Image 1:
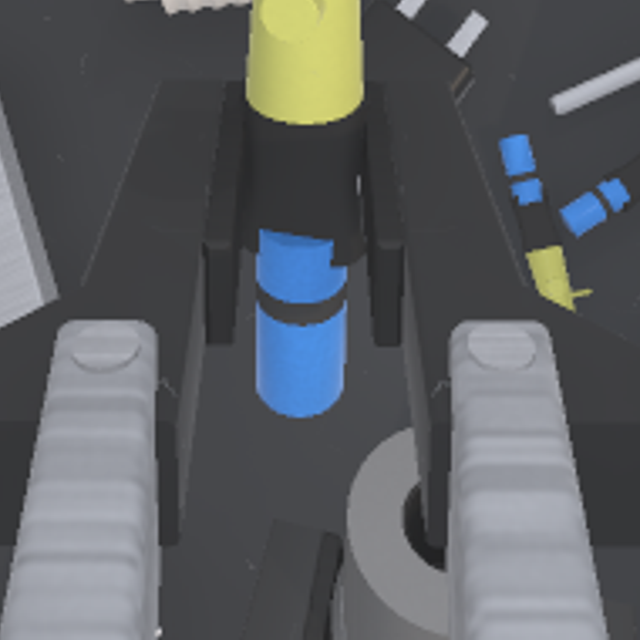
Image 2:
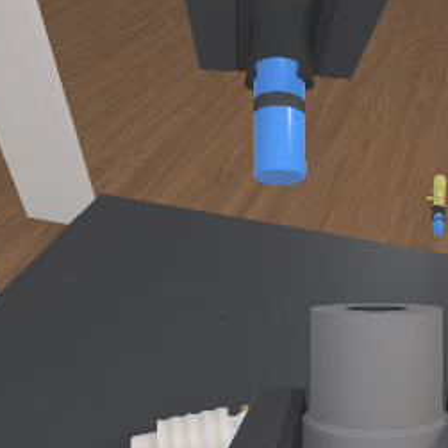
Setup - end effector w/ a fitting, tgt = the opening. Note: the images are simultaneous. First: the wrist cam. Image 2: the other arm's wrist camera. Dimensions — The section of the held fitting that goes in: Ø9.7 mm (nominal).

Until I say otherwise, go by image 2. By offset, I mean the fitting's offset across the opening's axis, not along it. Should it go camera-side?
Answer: No.

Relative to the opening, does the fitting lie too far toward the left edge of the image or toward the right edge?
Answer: It lies too far toward the left edge.

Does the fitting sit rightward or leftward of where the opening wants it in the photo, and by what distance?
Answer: Leftward, 18.4 mm

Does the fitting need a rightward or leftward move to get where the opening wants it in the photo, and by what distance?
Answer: Rightward, 18.4 mm

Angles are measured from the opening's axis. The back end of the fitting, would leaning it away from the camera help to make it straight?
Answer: No
